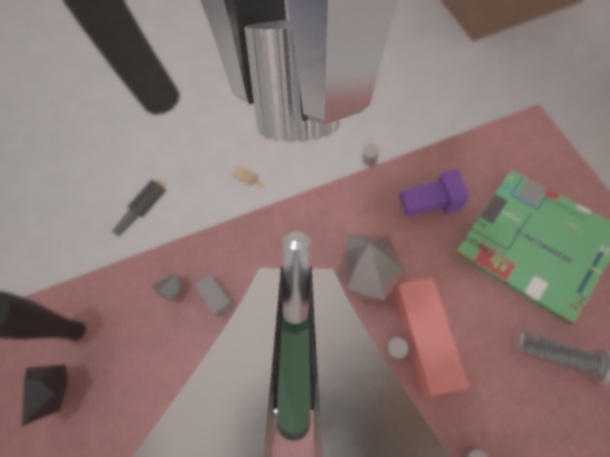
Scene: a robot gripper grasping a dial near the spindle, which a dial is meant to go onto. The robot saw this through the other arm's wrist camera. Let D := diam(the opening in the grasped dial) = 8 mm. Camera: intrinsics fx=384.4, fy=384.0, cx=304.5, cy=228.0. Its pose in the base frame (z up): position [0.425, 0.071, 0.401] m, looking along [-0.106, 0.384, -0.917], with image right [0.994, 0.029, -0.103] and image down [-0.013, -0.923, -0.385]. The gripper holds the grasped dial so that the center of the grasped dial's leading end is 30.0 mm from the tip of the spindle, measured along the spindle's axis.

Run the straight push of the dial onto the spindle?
No. Tilt the dial's tail end 4° to the right, pivoting on its leading end. Then push it straight on.
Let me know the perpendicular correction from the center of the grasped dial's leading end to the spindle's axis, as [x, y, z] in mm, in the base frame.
[0.0, 0.0, 0.0]
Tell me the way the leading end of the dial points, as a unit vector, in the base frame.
[-0.01, -0.56, -0.83]
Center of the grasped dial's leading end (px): (298, 127)
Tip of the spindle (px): (296, 236)
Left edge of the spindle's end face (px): (288, 236)
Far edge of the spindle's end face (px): (296, 231)
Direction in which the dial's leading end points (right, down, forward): [0.05, 0.84, 0.54]
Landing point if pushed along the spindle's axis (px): (296, 236)
